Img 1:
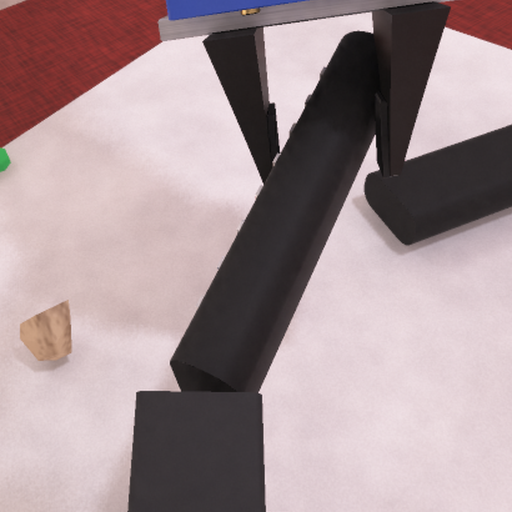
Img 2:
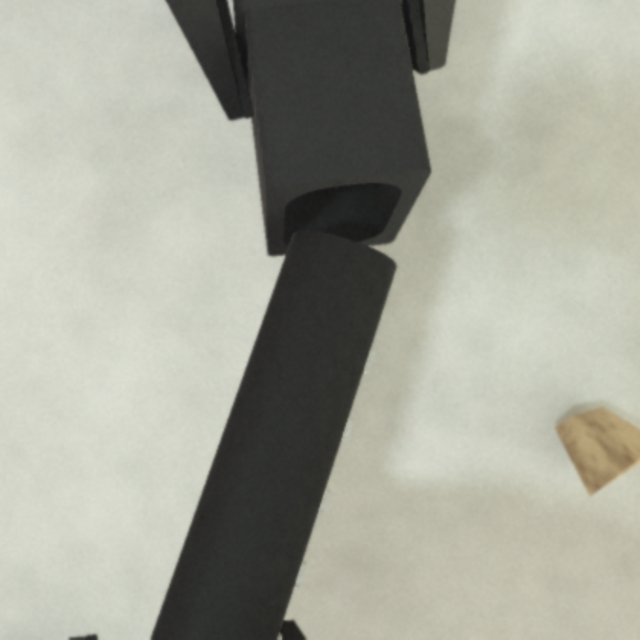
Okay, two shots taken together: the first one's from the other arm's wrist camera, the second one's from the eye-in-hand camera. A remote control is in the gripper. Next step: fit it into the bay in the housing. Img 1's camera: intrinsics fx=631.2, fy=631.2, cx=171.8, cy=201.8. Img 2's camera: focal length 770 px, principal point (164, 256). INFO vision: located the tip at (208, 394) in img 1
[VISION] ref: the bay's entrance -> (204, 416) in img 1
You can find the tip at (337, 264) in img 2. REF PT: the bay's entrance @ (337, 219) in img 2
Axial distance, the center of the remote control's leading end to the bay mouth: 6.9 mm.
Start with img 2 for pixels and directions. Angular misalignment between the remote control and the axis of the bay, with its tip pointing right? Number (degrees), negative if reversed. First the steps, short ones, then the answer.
Tip at (337, 264)
50 mm back along its center line: (249, 525)
If it were straight, that would be at (378, 546)
The difference has a component of 124.8 px left
At about 5.85 px/mm, that's 124.8 / 5.85 = 21.3 mm
Its back end leans asin(21.3 / 50) = 25° that way, so its tip points right
=> 25
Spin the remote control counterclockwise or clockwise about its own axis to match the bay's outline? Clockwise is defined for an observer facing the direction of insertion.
Counterclockwise
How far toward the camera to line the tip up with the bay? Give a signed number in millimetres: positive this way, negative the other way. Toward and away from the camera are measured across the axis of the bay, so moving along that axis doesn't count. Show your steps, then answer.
Img 2: tip at (337, 264), bay at (337, 219)
Img 1: tip at (208, 394), bay at (204, 416)
Let g be the gap along the axis, d the offset away from img 2's camera, and s the offset to the right in img 2
s ≈ -1.2 mm
In img 2 it looks 8.3 mm out along the axis: 0.96 g + 0.29 d = 8.3
In img 1 it looks 5.3 mm out along the axis: 0.97 g - 0.23 d + 0.01 s = 5.3
Solving: g = 6.9 mm, d = 5.9 mm
=> 5.9
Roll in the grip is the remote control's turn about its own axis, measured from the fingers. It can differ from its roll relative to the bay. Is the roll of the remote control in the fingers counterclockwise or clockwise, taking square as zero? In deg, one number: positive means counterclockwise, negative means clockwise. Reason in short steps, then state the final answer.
Across its tip, its midline runs from (289, 248) to (386, 280)
Square in the fingers, that would run from (290, 246) to (385, 281)
So it's rolled about 6° counterclockwise
=> 6
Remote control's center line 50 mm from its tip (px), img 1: (287, 232)
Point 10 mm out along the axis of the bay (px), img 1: (205, 373)
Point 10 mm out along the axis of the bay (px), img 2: (345, 272)
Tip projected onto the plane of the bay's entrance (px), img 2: (332, 229)
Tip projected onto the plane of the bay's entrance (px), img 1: (208, 422)
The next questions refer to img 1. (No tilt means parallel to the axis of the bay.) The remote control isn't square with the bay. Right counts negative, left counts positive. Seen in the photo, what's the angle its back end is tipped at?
-25°
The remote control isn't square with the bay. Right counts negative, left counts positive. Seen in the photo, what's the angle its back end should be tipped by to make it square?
25°
